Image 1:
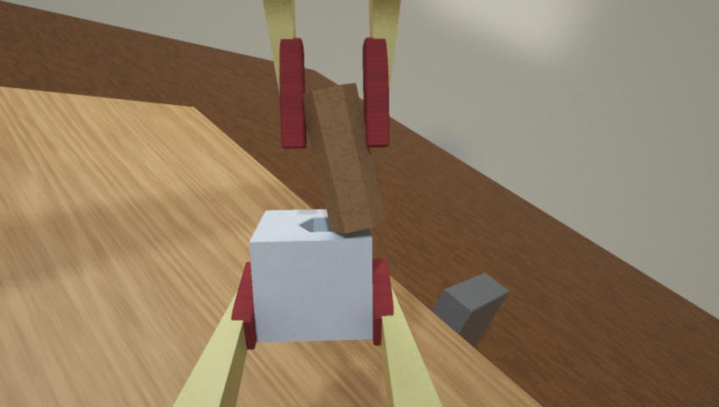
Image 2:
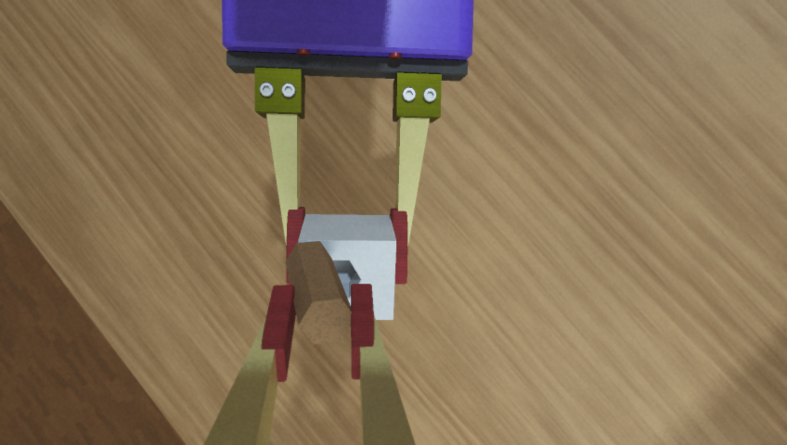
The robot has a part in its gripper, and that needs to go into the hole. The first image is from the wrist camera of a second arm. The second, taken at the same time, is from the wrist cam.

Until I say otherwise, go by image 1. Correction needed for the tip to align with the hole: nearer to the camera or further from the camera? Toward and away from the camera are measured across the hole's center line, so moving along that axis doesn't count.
Further
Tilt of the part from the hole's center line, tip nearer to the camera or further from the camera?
Nearer
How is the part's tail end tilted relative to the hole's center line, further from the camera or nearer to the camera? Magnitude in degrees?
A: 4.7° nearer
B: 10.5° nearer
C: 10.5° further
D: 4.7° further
D
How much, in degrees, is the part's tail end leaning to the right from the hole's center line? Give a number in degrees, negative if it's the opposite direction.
-11.6
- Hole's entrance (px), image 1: (325, 223)
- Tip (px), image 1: (358, 224)
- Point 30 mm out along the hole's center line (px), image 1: (322, 127)
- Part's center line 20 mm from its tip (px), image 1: (343, 158)
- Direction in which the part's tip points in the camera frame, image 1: [0.21, 0.96, 0.19]
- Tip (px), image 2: (308, 260)
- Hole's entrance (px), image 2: (337, 279)
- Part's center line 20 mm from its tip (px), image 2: (317, 287)
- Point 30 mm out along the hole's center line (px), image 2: (334, 319)
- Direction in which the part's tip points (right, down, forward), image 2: [-0.28, -0.37, 0.89]
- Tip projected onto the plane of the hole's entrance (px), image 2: (309, 257)
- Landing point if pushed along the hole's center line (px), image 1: (358, 231)
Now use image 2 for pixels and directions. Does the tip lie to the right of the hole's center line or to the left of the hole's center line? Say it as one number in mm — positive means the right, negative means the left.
-10.8
